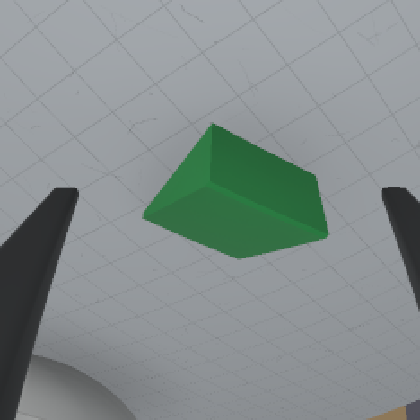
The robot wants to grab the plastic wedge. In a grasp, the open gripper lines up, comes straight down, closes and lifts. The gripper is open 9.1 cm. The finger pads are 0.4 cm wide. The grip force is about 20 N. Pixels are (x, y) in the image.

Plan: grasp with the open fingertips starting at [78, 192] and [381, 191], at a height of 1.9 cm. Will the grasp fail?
Yes
